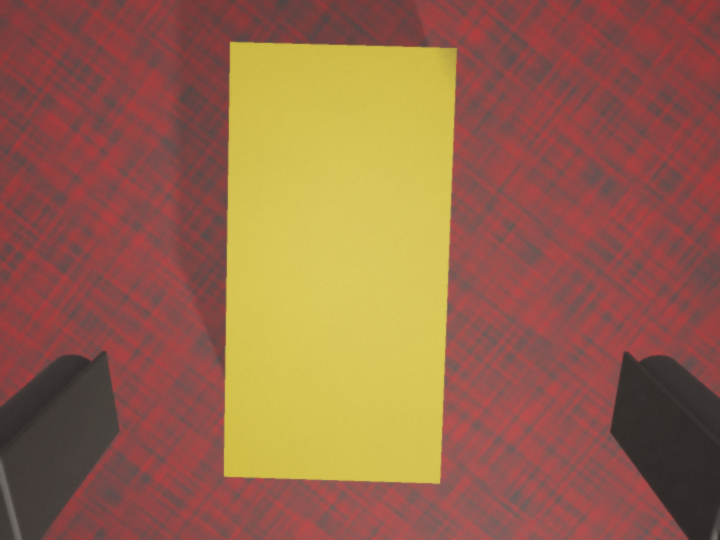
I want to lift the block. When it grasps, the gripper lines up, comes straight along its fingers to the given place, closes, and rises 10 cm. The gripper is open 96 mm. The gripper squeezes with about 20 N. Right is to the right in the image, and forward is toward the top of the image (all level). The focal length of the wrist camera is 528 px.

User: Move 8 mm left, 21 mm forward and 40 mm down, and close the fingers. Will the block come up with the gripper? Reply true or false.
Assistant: true

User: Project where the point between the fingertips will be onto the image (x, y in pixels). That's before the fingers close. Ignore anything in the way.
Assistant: [334, 271]

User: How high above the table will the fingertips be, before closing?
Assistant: 30 mm

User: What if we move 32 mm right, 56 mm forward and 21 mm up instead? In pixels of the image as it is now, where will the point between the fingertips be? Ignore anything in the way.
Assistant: [588, 55]

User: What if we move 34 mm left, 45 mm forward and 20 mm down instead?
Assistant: [212, 169]

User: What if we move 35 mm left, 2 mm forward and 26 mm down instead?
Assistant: [219, 352]

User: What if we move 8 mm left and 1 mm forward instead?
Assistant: [323, 386]
